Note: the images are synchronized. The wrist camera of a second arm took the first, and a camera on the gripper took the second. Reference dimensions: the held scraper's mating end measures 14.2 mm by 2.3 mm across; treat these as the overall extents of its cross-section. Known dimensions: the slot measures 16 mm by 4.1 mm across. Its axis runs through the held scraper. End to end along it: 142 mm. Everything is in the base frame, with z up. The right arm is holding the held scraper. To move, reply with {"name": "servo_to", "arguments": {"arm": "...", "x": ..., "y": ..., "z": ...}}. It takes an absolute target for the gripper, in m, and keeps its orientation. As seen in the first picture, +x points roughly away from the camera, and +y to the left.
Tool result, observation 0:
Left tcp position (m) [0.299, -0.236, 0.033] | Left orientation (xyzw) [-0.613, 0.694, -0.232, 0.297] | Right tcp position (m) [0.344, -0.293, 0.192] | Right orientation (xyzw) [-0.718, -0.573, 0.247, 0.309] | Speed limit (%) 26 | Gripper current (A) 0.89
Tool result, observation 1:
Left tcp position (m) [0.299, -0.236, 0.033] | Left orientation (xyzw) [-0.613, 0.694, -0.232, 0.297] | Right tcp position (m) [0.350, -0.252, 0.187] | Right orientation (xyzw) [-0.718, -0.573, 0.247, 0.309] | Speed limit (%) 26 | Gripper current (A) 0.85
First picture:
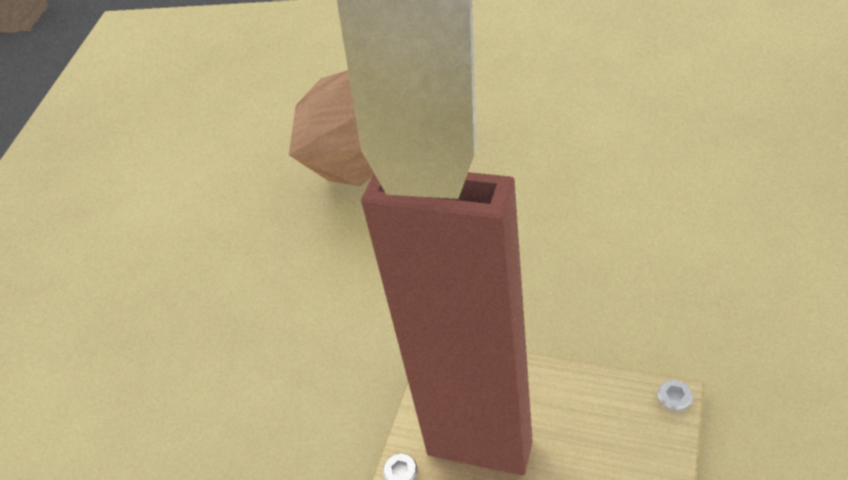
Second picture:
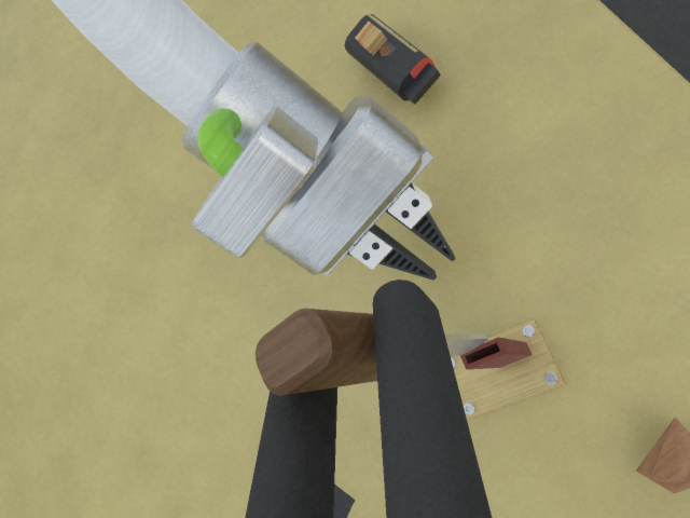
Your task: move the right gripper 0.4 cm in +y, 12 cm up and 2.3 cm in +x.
{"name": "servo_to", "arguments": {"arm": "right", "x": 0.373, "y": -0.248, "z": 0.307}}
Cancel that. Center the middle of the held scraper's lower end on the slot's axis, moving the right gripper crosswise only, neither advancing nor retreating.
{"name": "servo_to", "arguments": {"arm": "right", "x": 0.354, "y": -0.254, "z": 0.187}}
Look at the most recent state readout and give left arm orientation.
[-0.613, 0.694, -0.232, 0.297]
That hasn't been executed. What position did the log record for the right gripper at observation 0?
[0.344, -0.293, 0.192]
